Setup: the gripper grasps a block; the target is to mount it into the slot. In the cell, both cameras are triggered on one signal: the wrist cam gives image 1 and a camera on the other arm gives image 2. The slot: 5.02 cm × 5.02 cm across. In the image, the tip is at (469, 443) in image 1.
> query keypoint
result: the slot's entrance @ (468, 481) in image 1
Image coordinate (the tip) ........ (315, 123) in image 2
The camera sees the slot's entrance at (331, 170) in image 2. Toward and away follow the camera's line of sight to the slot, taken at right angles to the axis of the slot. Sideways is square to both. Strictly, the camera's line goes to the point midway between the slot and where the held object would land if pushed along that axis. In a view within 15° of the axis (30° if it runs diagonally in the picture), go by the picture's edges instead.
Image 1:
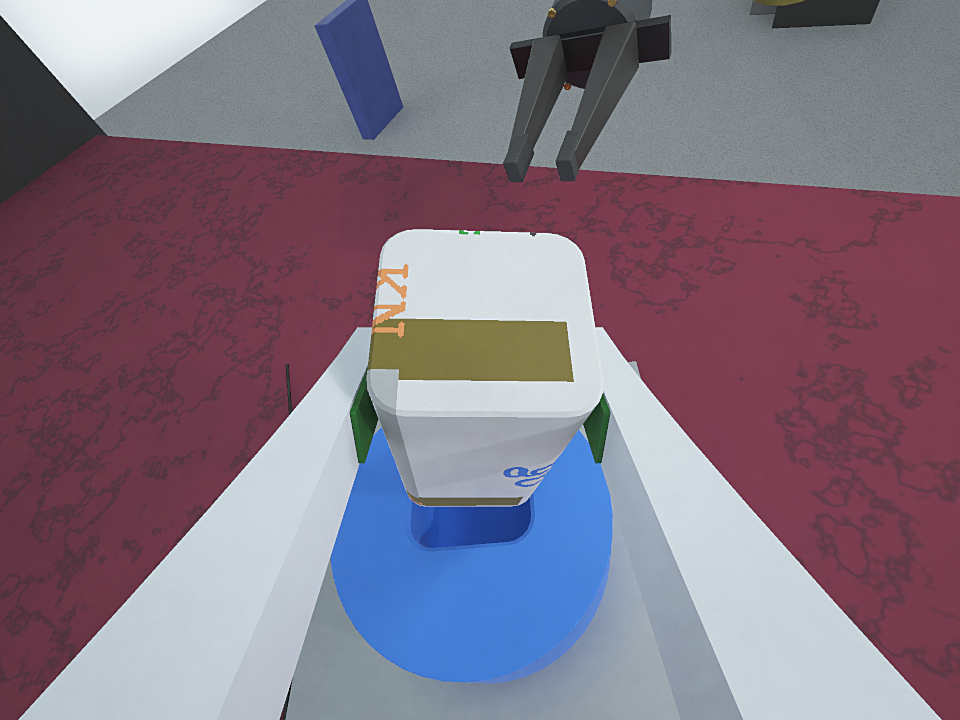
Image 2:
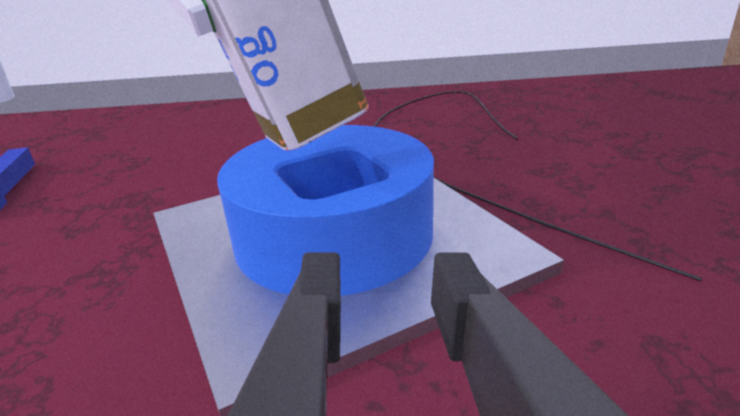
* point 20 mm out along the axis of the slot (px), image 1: (456, 463)
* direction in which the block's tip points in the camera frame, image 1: [-0.06, 0.47, 0.88]
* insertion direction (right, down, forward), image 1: [0.21, 0.57, 0.80]
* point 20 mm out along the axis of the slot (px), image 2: (327, 134)
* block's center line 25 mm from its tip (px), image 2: (294, 75)
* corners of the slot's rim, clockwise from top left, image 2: (271, 165), (352, 144), (396, 175), (305, 201)
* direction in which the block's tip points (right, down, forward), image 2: [0.34, 0.82, 0.46]
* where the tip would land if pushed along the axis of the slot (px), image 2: (321, 175)
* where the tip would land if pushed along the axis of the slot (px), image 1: (484, 472)
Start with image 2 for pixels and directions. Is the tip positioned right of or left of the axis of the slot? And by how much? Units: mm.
5 mm left
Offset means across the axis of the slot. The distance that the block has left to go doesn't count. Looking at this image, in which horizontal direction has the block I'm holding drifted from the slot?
To the left.
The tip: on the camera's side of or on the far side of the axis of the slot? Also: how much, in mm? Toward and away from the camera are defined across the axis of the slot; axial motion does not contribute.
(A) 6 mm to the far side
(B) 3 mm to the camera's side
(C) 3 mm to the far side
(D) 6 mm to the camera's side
D
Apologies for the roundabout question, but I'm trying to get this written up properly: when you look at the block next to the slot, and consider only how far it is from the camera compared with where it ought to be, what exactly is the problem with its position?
It's too close to the camera
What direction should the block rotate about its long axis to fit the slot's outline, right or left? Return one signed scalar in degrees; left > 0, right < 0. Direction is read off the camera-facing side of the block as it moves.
-1
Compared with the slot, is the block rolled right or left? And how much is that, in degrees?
1° left
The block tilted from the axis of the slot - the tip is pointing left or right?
right
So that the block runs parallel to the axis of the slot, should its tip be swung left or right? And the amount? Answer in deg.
17° left
